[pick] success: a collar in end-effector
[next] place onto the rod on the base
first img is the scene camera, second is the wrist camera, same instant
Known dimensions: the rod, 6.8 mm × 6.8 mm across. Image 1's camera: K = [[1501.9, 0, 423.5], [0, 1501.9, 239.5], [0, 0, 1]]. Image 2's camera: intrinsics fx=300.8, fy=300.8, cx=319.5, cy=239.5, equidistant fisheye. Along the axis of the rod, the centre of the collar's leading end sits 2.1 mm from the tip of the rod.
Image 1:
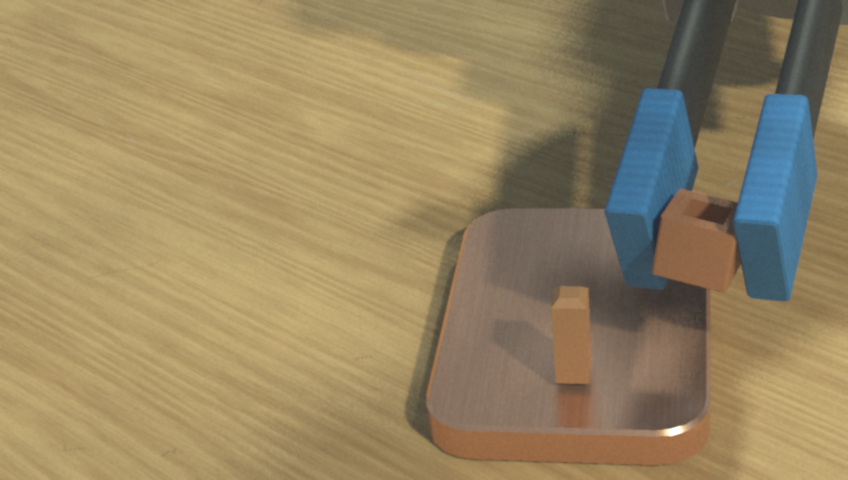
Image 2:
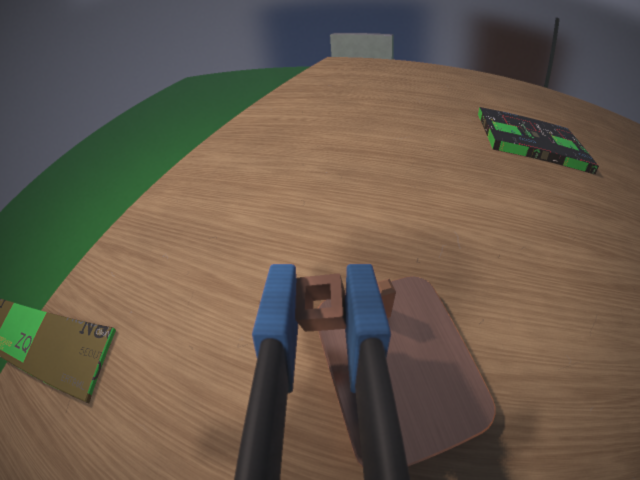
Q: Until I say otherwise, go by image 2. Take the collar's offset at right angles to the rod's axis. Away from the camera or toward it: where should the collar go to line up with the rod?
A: Away from it

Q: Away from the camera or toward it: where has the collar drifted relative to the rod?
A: Toward it

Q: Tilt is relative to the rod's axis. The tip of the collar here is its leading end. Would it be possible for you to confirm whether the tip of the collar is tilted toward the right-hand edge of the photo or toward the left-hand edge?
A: It is tilted toward the right-hand edge.

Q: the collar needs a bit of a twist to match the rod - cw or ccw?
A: ccw

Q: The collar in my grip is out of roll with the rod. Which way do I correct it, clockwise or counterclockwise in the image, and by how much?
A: Counterclockwise, by 14°.

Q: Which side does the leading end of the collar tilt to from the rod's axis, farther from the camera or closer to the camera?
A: farther

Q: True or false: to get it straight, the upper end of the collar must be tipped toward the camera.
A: False
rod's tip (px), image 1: (569, 292)
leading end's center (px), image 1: (697, 268)
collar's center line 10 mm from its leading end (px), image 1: (705, 222)
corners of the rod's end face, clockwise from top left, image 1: (560, 286), (580, 286), (578, 298), (559, 297)
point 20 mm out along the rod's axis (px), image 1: (565, 206)
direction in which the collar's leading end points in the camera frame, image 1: [-0.08, 0.88, 0.46]
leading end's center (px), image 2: (324, 310)
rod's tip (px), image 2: (384, 285)
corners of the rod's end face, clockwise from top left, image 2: (378, 282), (387, 279), (391, 287), (382, 290)
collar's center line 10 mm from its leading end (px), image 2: (319, 299)
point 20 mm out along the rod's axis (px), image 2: (390, 248)
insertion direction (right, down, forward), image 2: [0.07, 0.71, 0.70]
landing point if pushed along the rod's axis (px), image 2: (325, 313)
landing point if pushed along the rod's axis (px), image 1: (696, 277)

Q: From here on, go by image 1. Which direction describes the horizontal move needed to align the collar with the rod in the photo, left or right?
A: Left
